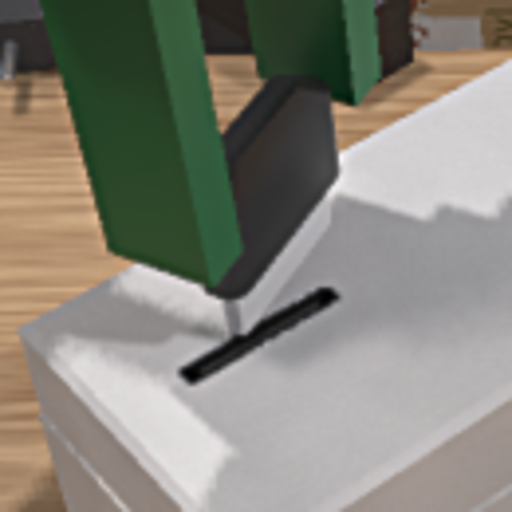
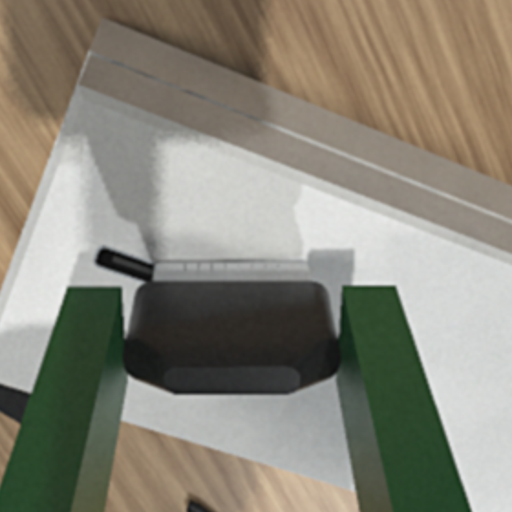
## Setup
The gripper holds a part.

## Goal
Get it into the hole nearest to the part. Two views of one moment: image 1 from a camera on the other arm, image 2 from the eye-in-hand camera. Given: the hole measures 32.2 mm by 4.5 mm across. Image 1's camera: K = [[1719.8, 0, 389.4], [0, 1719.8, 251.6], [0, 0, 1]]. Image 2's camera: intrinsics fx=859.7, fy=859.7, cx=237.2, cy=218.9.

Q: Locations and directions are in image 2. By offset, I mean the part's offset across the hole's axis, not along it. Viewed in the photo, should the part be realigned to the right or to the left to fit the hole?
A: Left
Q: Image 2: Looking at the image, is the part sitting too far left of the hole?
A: No
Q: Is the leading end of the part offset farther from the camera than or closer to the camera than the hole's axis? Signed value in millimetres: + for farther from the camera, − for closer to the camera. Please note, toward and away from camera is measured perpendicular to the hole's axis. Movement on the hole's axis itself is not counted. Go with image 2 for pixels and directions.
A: -3.0
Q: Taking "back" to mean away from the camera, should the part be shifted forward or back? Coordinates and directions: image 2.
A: back
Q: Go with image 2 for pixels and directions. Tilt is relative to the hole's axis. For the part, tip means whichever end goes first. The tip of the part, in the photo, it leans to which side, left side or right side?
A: right
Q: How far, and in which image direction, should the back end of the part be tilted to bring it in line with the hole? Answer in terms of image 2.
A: 3° to the right
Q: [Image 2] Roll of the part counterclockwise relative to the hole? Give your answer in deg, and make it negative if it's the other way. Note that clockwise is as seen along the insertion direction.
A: +23
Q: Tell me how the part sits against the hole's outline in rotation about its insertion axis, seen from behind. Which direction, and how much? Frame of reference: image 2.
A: Counterclockwise, 23 degrees
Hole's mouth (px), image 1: [260, 334]
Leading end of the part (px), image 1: [281, 273]
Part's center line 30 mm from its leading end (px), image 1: [259, 150]
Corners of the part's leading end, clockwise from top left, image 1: [314, 213], [334, 220], [245, 337], [225, 330]
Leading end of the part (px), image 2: [231, 270]
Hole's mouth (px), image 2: [170, 280]
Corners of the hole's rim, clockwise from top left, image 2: [100, 245], [244, 296], [236, 313], [93, 264]
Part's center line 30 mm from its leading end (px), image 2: [231, 355]
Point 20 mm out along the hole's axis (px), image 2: [168, 332]
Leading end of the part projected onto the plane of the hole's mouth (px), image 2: [231, 265]
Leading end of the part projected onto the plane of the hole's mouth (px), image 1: [282, 282]
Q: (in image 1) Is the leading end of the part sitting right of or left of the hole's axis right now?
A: Right
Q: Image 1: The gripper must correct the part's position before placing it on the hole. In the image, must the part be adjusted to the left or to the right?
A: To the left
